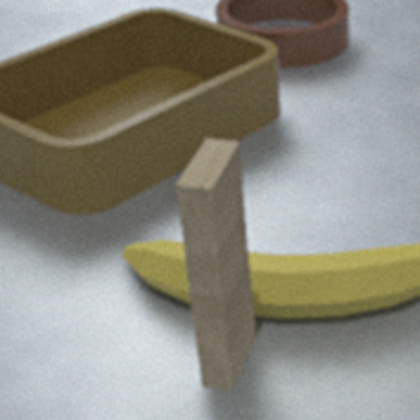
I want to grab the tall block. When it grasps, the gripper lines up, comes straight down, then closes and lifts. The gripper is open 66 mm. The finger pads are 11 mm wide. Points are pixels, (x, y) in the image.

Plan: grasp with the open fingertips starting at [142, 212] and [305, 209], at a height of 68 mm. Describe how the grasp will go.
It's held firmly, and lifts cleanly.
